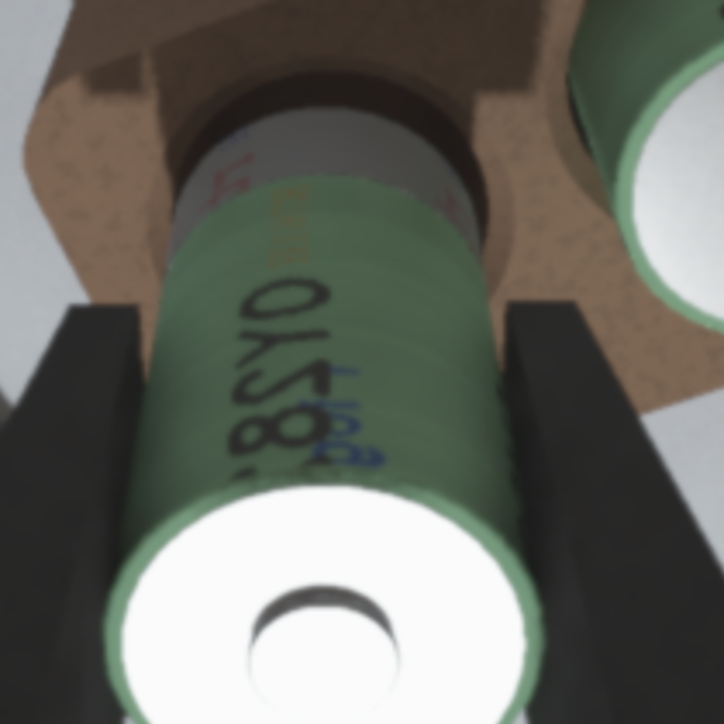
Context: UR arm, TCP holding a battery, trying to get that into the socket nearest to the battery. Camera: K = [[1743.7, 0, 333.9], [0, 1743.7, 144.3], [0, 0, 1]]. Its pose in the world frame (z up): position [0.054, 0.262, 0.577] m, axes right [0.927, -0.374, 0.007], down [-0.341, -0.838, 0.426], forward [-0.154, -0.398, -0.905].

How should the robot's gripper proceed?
It's lined up and straight, so slide it straight in.
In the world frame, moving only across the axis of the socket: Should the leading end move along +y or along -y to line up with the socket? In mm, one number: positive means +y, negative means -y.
0.3
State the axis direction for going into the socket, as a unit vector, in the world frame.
[0.00, 0.00, -1.00]
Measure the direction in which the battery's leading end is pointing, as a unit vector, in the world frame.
[0.00, 0.00, -1.00]
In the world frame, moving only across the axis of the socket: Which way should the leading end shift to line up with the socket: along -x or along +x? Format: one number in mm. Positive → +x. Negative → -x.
0.7
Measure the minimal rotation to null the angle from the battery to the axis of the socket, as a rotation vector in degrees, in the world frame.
[0, 0, 0]
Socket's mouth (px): (330, 227)
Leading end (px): (324, 245)
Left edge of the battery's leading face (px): (171, 246)
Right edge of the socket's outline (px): (491, 226)
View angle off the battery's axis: 28.5°
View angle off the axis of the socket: 27.9°
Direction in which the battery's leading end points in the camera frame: [0.00, -0.43, 0.90]
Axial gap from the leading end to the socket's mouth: 2.2 mm
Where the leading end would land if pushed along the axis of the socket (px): (324, 233)
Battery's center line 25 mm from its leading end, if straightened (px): (325, 412)
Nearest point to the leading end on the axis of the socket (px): (330, 240)
